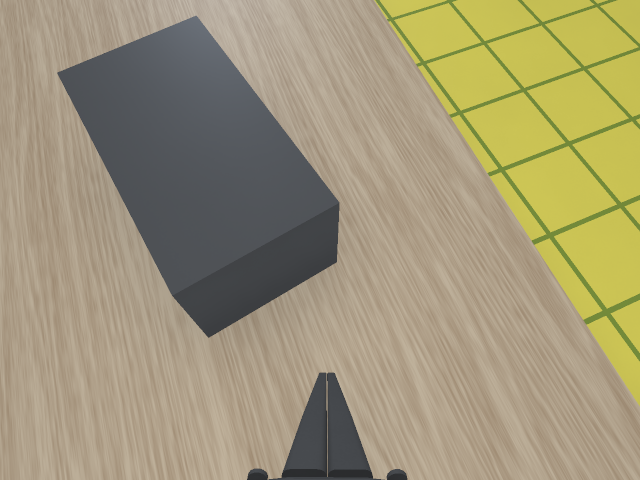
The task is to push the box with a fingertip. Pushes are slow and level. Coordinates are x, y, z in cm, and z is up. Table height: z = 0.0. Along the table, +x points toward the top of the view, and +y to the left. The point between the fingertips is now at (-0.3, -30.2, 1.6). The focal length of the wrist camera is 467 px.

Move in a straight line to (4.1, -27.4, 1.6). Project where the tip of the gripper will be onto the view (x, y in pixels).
(258, 268)

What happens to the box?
It slides along with almost no turn.
